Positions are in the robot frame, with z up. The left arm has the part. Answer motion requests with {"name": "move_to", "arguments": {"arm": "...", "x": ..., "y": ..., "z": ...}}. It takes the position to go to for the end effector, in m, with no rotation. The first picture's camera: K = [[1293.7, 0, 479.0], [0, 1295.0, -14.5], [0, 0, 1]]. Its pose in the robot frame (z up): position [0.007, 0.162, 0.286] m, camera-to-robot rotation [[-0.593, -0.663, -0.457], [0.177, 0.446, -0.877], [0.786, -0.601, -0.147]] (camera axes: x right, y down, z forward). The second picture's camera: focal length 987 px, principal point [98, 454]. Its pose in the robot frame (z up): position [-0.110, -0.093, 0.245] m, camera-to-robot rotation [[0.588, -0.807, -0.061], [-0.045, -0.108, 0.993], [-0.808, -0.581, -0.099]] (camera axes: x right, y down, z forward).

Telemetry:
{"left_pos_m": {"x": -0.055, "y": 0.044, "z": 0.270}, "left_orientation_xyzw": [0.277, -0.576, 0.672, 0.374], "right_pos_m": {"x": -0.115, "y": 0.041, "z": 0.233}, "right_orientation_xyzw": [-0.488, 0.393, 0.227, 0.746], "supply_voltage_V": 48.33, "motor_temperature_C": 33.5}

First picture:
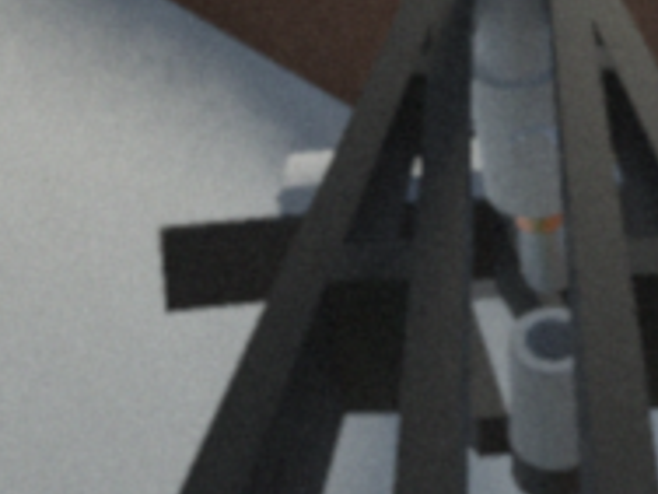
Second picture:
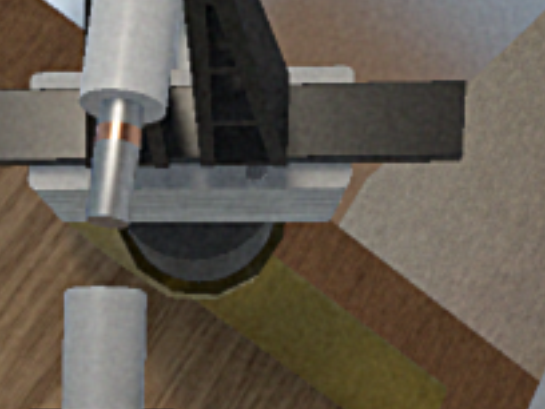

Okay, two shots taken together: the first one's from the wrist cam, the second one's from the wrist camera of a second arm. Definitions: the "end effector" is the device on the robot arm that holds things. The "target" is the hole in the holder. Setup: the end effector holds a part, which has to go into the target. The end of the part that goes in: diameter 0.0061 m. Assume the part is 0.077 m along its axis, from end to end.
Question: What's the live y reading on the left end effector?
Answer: 0.044 m
